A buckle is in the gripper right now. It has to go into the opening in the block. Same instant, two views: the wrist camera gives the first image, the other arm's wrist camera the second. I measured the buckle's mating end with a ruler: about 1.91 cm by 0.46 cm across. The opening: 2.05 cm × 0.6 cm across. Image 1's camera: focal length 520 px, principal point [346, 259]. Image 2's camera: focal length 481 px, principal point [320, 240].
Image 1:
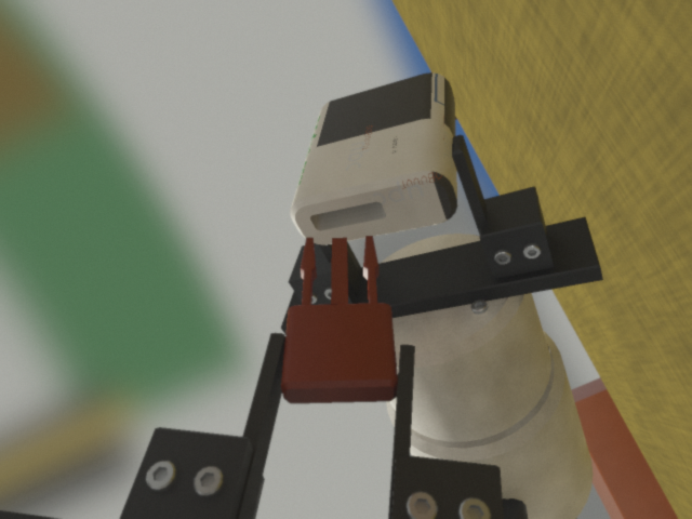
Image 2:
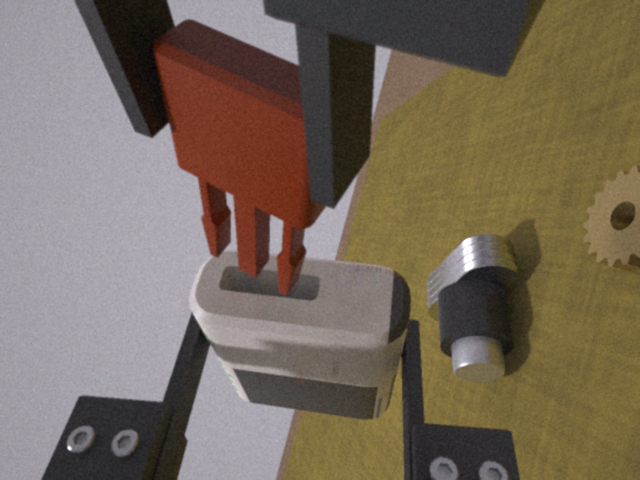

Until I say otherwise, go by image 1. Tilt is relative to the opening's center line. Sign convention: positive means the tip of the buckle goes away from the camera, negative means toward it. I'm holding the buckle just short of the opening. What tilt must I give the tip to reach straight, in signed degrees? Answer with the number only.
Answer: -3.9
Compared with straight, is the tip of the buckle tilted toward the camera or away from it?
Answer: The tip is tilted 3.9° away from the camera.
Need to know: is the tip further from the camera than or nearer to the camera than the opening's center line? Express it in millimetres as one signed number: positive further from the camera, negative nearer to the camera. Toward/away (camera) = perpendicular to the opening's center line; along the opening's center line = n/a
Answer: +2.0
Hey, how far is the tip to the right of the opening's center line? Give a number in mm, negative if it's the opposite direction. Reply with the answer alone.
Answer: -0.7
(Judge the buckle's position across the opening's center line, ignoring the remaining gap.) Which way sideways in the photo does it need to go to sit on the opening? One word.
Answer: right
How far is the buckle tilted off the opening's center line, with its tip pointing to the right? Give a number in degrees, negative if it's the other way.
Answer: -7.5
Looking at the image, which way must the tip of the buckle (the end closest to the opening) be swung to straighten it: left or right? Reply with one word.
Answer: right
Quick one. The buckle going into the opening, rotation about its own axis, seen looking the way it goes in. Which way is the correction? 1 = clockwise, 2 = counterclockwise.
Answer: 2
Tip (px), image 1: [339, 243]
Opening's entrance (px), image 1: [347, 216]
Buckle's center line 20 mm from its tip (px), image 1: [339, 301]
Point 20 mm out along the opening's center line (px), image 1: [337, 272]
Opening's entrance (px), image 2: [269, 282]
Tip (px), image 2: [254, 265]
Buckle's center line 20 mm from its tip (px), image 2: [252, 198]
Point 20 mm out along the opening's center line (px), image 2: [254, 222]
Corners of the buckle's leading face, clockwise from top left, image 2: [223, 236], [299, 277], [287, 296], [209, 253]
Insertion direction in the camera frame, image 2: [0.04, 0.59, 0.81]
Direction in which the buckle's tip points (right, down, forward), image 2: [-0.10, 0.56, 0.82]
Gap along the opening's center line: 8.2 mm
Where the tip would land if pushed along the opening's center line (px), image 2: [260, 287]
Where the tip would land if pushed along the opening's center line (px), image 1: [343, 221]
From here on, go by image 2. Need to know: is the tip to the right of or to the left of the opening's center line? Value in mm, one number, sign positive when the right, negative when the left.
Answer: -2.0
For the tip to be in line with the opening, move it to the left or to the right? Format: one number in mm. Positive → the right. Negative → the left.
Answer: +2.0
